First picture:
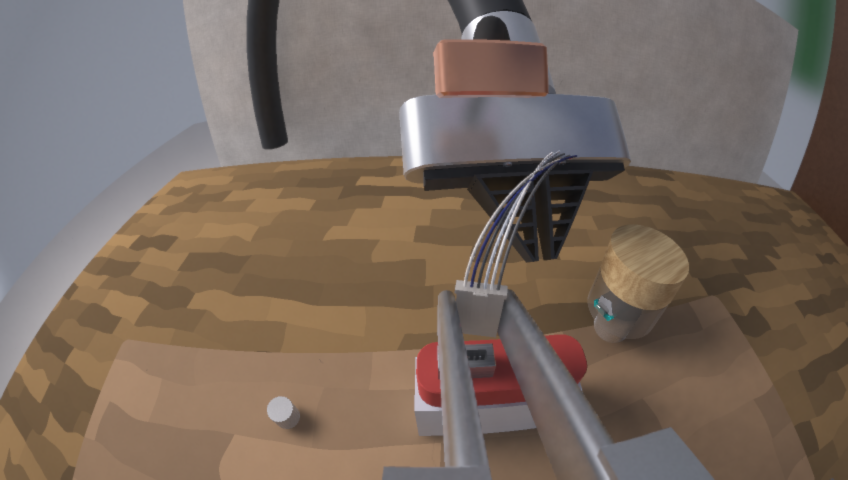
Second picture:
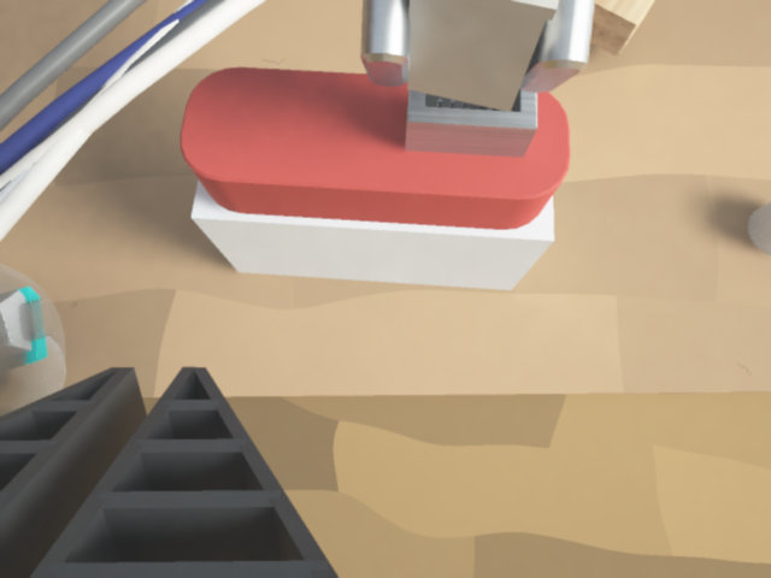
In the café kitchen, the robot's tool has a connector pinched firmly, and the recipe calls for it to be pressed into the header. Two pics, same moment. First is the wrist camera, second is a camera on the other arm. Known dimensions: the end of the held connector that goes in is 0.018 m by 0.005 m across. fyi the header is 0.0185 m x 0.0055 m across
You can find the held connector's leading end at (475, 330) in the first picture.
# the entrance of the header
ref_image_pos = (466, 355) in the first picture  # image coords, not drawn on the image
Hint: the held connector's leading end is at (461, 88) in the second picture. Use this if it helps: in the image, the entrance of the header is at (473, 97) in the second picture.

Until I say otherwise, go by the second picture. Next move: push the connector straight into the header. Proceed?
No. Tilt the connector's tail end 5 degrees further from the camera, pivoting on its lower end. Twist it 11 degrees anticlockwise, as seen from its tail end. Move the connector 2 mm to the right and 6 mm further from the camera. Then push it straight in.

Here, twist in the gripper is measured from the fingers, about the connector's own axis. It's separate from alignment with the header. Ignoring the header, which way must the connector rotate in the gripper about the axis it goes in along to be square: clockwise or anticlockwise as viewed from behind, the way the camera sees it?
anticlockwise

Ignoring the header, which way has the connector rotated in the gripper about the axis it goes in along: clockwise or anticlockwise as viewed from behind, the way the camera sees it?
clockwise
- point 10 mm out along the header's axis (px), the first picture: (467, 343)
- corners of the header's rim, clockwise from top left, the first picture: (445, 351), (486, 349), (487, 359), (445, 361)
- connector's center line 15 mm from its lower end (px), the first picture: (478, 306)
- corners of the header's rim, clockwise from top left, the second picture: (426, 82), (520, 87), (520, 112), (424, 106)
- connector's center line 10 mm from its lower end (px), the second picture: (468, 52)
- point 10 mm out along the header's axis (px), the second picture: (482, 62)
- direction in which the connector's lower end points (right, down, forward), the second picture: [0.04, 0.21, 0.98]
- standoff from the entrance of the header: 10 mm
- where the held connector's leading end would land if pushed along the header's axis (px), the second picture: (454, 122)
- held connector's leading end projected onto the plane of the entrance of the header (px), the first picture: (473, 343)

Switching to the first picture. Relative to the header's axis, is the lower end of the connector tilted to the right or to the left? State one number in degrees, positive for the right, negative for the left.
-1
